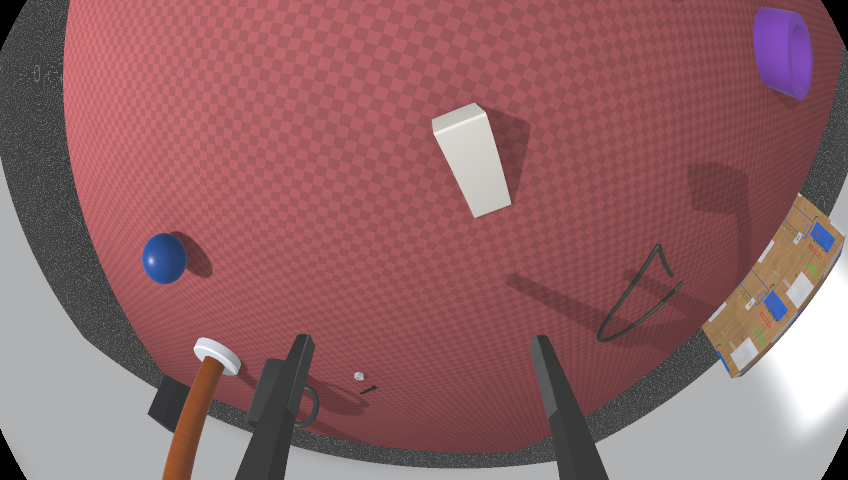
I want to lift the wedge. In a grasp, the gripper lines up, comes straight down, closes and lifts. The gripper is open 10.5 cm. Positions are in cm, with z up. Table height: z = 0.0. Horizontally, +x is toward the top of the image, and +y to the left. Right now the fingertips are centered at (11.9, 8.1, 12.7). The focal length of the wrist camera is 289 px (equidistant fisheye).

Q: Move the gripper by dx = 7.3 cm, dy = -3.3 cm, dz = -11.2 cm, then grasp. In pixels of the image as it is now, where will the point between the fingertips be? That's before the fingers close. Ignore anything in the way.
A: (474, 122)

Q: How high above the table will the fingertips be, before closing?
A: 1.5 cm

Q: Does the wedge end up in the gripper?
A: Yes
